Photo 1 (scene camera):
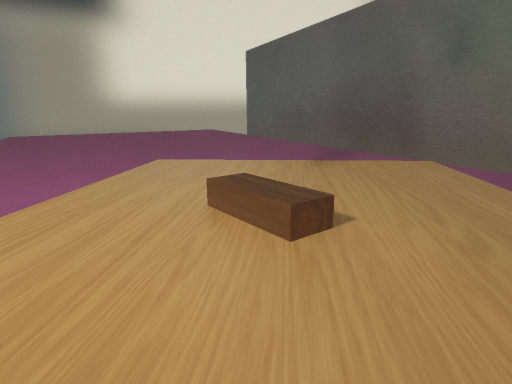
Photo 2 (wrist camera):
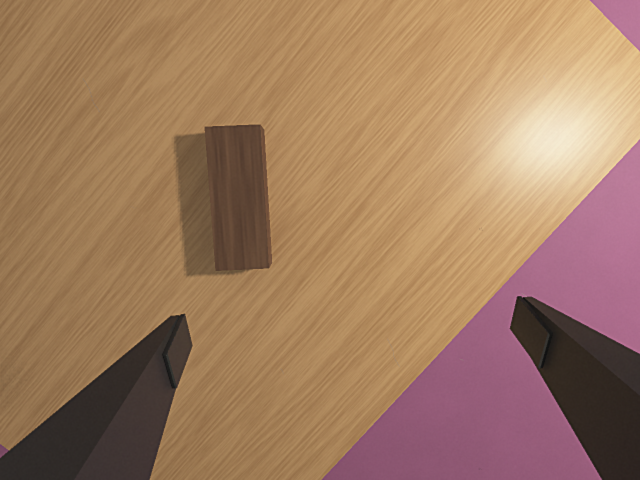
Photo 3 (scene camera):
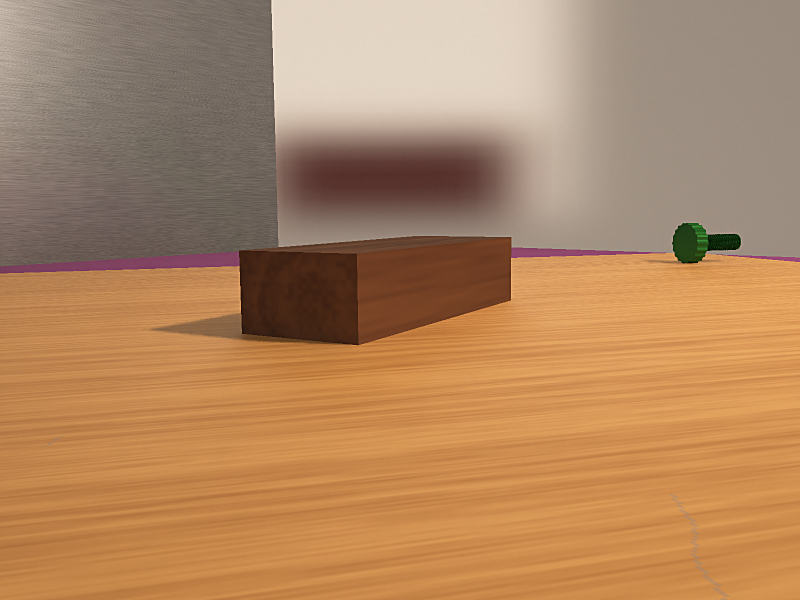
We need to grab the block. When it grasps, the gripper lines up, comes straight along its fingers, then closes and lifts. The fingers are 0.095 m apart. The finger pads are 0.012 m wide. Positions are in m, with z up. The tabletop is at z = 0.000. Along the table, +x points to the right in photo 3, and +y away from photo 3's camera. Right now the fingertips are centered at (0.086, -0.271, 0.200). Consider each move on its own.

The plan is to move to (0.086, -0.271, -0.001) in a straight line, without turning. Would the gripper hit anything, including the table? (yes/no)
yes

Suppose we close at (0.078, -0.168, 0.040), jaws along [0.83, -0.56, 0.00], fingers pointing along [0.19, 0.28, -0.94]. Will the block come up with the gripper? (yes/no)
no

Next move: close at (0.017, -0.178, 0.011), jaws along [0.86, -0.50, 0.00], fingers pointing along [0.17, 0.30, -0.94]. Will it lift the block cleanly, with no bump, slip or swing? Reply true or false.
false

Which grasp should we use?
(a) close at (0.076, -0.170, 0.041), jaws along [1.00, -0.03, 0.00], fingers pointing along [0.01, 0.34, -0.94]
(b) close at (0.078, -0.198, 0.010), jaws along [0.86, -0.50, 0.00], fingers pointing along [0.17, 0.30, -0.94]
(b)

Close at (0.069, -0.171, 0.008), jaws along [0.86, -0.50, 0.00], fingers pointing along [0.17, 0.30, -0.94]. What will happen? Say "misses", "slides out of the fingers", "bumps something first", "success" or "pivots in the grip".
success

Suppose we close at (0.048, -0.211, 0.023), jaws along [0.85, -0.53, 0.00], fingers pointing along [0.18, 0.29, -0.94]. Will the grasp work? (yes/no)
yes

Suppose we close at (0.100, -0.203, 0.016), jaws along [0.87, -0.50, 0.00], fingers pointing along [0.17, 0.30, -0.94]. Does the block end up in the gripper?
No

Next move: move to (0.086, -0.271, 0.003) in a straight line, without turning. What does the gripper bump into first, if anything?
The block
